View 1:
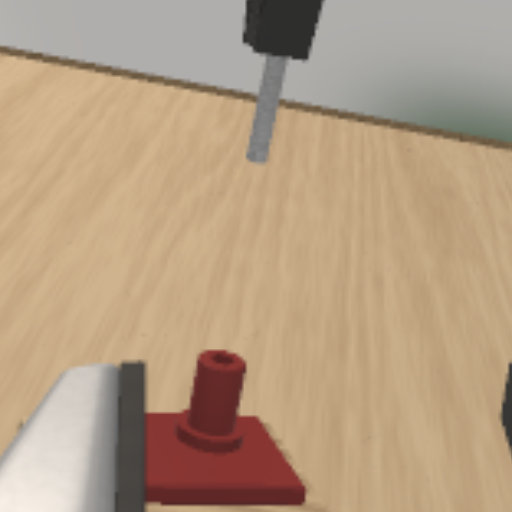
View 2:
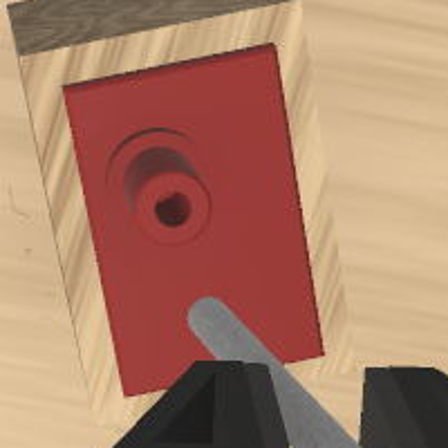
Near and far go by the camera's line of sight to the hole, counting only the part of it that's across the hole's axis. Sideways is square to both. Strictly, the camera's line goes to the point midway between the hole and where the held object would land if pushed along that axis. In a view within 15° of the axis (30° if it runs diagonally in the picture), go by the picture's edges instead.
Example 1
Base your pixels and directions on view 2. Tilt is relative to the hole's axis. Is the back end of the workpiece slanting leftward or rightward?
It slants rightward.
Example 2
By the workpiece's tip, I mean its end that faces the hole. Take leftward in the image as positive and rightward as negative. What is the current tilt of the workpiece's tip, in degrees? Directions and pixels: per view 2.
7°
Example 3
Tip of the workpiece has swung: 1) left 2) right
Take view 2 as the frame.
1
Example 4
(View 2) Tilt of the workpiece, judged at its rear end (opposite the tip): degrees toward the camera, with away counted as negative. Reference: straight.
-4°
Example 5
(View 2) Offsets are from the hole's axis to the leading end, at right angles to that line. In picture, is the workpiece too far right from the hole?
No
